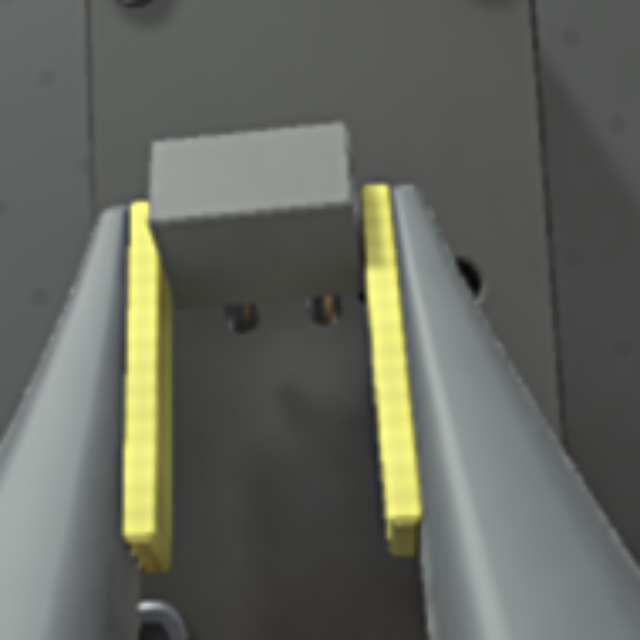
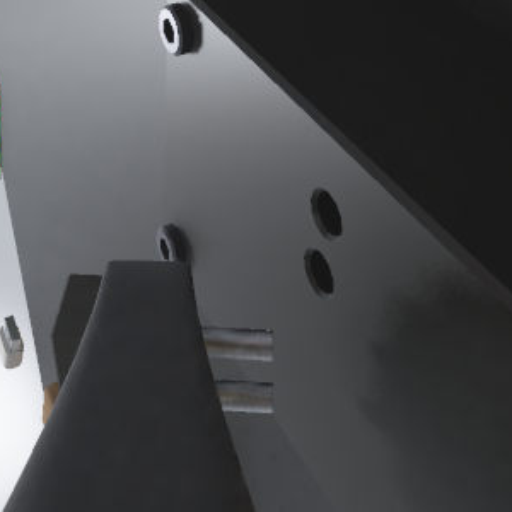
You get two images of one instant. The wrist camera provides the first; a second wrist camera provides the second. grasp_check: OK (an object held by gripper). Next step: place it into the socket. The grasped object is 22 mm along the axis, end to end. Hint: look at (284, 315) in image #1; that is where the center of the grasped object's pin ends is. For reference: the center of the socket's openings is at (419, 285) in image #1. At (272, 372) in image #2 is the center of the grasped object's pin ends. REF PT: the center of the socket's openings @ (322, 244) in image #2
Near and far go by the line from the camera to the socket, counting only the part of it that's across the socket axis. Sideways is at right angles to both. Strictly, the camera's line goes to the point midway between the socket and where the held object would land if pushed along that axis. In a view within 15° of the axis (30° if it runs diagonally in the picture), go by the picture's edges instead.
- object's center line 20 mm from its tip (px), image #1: (253, 188)
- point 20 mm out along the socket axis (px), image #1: (433, 275)
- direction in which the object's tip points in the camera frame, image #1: [0.12, 0.63, 0.77]
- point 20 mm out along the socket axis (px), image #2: (146, 301)
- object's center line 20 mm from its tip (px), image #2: (89, 361)
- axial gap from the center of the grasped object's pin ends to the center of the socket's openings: 6.3 mm
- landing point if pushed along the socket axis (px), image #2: (322, 353)
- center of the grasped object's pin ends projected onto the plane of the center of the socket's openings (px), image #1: (287, 317)
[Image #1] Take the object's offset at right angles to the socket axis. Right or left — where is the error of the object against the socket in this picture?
Left
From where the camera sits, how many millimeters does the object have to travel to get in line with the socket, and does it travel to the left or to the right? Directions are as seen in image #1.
13.4 mm, to the right
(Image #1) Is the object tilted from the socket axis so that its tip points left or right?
right
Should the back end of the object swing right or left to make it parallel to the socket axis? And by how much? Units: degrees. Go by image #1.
right, 6 degrees
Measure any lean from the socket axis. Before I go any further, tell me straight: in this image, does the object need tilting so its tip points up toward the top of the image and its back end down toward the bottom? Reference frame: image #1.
Yes
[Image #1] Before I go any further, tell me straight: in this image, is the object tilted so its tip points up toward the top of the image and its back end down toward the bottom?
No
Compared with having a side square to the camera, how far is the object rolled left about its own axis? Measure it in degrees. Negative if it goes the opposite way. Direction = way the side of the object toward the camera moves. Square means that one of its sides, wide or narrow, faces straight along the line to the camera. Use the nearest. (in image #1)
11
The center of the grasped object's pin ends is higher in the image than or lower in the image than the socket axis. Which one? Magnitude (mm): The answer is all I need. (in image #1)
lower, 3.2 mm
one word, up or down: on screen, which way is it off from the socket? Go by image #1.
down
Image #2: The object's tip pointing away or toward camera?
toward
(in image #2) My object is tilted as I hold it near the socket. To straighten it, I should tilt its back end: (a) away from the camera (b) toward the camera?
b
